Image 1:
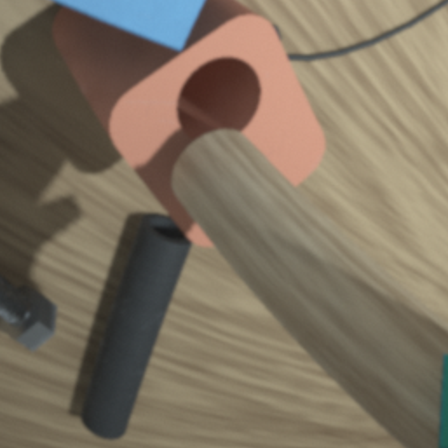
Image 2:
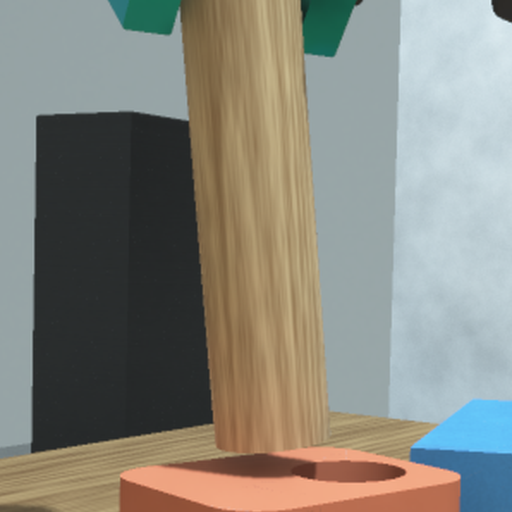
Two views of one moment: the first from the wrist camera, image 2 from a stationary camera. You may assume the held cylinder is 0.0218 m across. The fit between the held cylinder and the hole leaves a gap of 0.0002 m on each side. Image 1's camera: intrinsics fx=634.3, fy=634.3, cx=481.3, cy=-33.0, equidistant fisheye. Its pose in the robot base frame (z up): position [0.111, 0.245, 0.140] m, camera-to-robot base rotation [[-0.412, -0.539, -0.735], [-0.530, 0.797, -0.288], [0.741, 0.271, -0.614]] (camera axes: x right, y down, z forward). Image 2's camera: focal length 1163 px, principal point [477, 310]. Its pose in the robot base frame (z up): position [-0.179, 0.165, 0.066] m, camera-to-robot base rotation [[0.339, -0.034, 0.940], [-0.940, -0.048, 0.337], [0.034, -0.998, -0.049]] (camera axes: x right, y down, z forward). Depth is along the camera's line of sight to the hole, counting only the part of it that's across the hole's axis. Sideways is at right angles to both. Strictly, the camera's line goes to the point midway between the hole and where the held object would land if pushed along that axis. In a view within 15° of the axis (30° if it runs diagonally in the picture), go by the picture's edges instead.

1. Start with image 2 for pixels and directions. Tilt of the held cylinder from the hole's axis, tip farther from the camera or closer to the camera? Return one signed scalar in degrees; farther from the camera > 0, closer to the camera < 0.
3
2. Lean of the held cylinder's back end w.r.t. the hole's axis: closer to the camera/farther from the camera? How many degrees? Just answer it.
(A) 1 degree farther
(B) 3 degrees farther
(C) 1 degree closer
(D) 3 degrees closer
D
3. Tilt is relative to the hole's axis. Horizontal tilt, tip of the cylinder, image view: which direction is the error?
Right
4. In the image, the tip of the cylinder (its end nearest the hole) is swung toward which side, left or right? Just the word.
right
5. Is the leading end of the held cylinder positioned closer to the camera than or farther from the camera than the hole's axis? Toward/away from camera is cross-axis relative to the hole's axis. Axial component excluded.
Farther
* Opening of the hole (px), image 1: [220, 101]
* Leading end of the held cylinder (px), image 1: [213, 169]
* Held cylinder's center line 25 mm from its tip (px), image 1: [274, 238]
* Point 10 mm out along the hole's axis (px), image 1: [240, 121]
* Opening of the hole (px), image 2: [348, 471]
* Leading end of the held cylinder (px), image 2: [273, 439]
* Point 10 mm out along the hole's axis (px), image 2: [350, 419]
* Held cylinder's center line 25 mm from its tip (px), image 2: [263, 309]
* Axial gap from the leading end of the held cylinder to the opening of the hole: 5.6 mm
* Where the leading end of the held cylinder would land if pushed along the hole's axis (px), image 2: [272, 468]
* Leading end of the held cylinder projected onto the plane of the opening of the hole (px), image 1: [203, 157]
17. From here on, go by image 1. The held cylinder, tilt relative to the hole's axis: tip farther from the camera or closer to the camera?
Closer
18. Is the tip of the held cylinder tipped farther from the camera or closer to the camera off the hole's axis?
Closer
